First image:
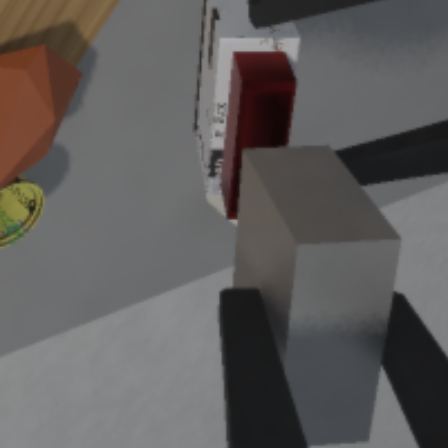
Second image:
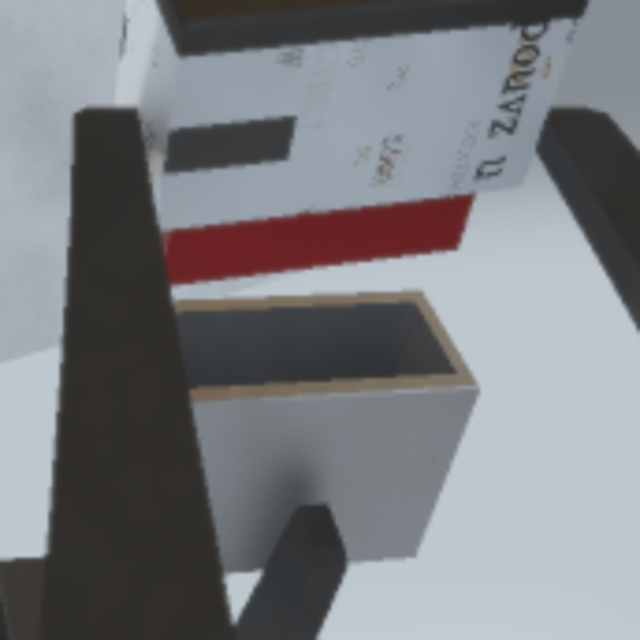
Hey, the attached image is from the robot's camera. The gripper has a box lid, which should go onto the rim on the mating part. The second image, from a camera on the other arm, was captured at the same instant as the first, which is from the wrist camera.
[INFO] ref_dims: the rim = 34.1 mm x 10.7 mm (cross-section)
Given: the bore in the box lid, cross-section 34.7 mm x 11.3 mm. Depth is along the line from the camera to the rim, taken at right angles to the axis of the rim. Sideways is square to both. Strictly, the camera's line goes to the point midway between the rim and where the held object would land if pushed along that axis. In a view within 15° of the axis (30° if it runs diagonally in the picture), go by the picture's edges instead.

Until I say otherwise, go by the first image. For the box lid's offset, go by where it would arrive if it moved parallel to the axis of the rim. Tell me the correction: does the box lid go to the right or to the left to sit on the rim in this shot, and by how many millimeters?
To the right, 1 millimeter
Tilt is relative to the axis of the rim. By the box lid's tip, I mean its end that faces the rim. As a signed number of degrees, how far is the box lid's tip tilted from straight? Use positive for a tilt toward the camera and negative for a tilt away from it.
-4.6°
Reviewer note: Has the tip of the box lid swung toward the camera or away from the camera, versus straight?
The tip has swung 4.6° away from the camera.
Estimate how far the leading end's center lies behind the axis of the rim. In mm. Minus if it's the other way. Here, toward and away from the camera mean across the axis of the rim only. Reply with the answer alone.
4
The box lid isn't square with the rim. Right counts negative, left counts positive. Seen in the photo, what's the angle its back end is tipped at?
-8.1°
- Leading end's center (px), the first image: (276, 239)
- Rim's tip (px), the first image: (260, 153)
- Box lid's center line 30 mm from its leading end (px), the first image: (335, 349)
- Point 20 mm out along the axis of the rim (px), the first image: (278, 216)
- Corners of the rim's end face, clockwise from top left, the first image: (241, 80), (297, 81), (277, 219), (226, 219)
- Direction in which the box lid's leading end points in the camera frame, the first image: [-0.09, -0.38, 0.92]
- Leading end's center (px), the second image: (305, 343)
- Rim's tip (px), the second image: (294, 229)
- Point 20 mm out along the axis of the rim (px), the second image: (269, 342)
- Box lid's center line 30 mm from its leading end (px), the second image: (252, 513)
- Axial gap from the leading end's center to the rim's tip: 21 mm
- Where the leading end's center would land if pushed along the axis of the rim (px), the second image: (334, 224)
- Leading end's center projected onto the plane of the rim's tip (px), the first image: (258, 172)
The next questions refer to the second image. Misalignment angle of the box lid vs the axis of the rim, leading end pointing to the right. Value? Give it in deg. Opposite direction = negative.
2.7
